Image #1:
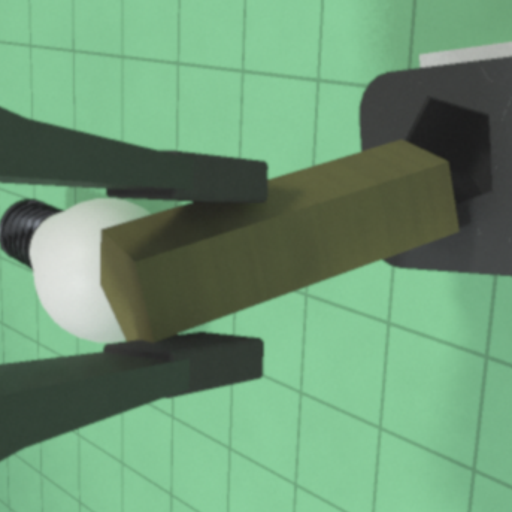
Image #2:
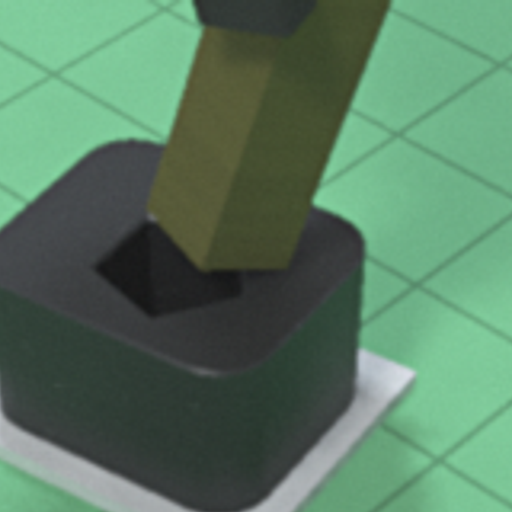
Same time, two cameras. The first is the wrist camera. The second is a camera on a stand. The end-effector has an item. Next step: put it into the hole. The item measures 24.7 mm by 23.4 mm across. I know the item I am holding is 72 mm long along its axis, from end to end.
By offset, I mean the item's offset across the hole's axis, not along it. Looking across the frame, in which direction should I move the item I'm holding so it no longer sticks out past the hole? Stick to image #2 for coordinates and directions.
To the left.

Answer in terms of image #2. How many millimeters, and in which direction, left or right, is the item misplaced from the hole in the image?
7.8 mm, right

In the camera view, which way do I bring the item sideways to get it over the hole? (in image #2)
To the left

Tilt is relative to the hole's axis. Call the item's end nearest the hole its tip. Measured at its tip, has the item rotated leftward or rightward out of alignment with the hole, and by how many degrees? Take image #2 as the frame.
Leftward, 16°

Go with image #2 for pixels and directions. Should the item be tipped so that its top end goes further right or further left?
left

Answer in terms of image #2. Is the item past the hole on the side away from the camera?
Yes
